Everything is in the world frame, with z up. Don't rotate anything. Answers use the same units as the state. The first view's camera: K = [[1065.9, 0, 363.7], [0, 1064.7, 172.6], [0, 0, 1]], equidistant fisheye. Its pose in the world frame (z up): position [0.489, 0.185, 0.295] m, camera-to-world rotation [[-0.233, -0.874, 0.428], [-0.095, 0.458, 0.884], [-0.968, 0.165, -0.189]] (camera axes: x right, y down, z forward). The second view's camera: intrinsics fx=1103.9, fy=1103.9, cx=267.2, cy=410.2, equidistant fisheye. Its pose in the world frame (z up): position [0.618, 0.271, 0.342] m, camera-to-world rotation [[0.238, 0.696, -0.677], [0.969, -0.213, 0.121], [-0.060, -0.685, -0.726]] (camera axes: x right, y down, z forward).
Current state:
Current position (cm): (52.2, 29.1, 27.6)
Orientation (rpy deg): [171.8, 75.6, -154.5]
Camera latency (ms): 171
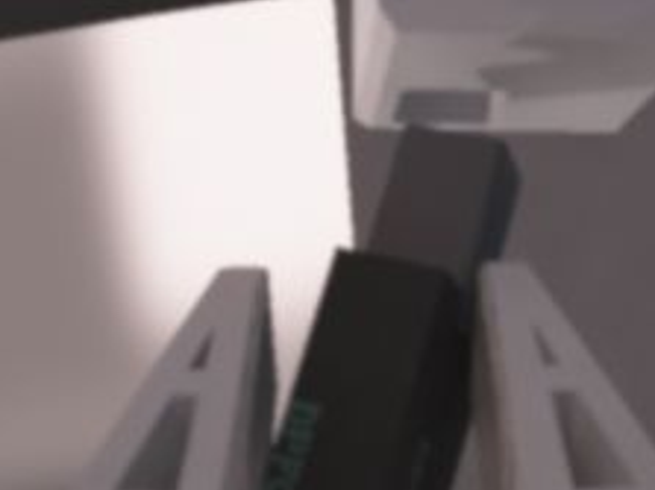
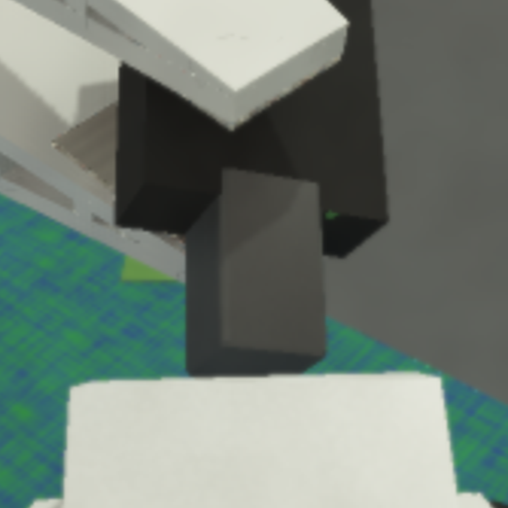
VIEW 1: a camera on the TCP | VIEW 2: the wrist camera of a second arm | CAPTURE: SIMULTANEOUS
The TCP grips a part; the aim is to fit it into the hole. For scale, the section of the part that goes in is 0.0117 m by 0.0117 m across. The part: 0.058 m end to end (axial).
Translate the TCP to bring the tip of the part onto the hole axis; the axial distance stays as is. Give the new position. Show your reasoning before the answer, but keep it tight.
Now at (52.2, 29.1, 27.6)
Move by (0.1, 0.7, 0.0)
x: 52.2 + 0.1 = 52.3
y: 29.1 + 0.7 = 29.8
z: 27.6 + 0.0 = 27.6
So: (52.3, 29.8, 27.6)

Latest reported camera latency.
171 ms
